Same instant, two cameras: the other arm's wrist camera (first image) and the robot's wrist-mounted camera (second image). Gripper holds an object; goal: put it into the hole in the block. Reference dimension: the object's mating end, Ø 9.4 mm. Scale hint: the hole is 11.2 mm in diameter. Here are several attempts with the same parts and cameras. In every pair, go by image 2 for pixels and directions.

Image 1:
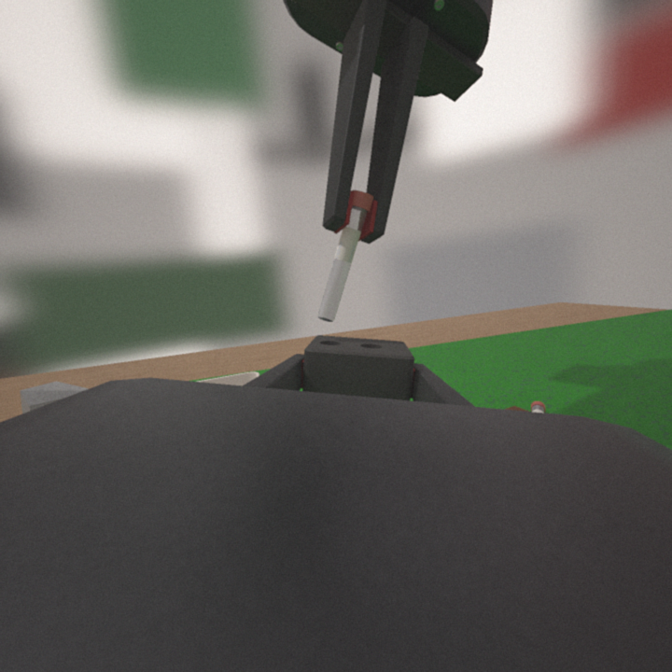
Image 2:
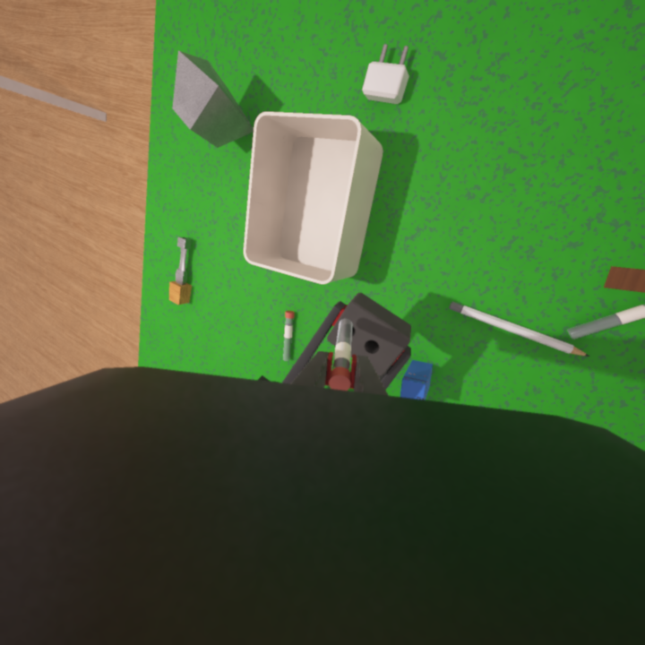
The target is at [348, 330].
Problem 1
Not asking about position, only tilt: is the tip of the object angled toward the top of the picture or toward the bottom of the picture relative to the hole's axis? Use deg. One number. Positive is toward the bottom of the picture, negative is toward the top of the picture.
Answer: -8.7
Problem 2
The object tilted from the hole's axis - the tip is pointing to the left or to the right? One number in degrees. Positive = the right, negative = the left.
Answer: -10.5
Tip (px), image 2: [345, 323]
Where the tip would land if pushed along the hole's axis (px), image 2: [349, 319]
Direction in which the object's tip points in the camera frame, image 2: [0.12, -0.47, 0.88]

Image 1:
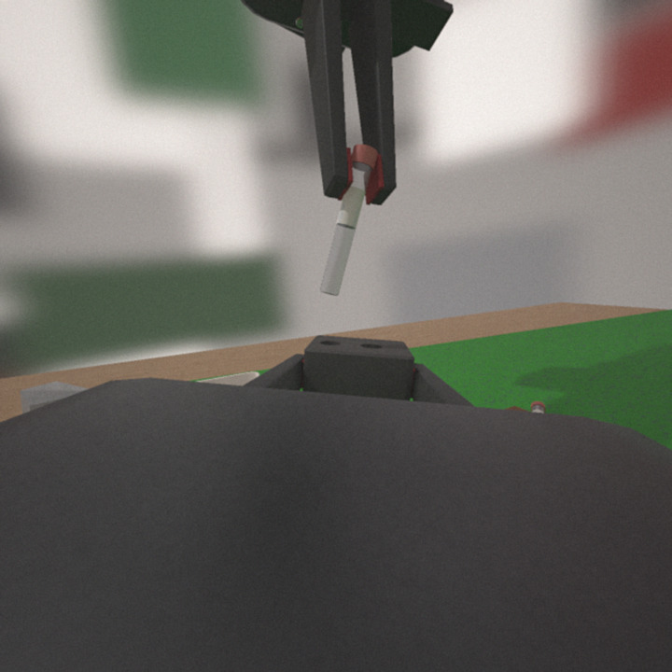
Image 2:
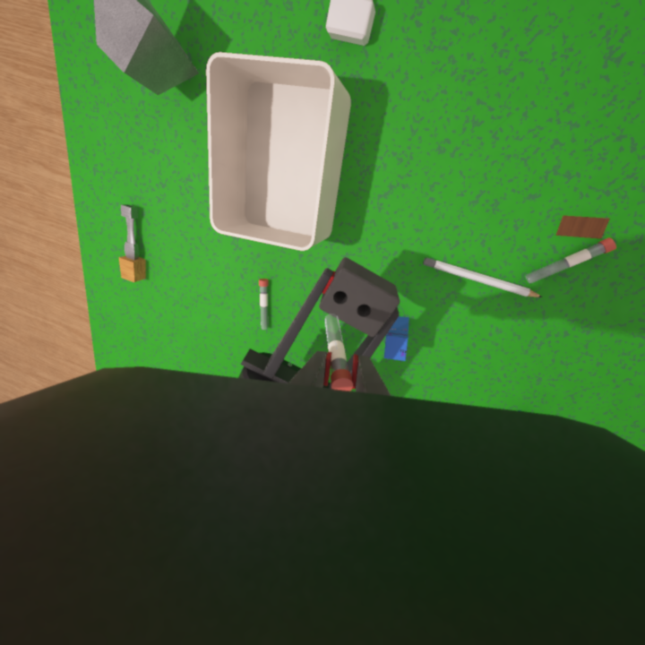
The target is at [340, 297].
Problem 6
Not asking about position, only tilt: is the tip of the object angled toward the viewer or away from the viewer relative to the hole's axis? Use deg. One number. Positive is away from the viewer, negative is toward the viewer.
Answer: -3.5
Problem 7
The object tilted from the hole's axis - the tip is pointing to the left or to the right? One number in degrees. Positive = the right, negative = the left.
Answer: -10.8
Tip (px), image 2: [331, 318]
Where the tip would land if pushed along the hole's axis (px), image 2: [334, 303]
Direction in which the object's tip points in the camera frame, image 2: [-0.06, -0.54, 0.84]
